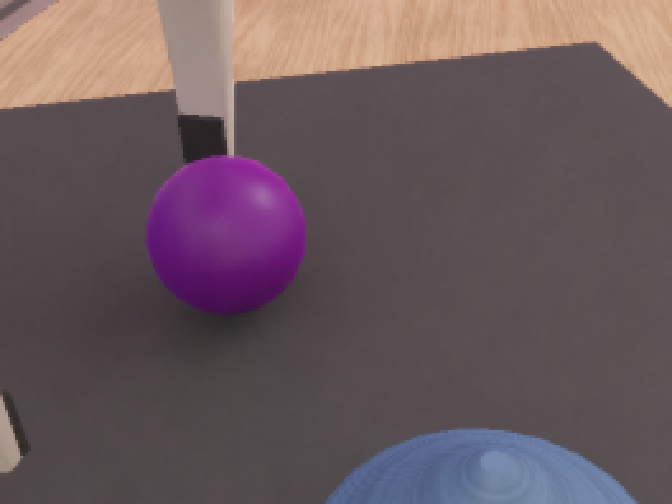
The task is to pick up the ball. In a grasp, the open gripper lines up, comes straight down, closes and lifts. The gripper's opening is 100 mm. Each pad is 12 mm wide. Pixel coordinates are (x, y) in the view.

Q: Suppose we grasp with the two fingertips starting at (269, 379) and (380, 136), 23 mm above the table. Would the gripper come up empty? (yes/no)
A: yes
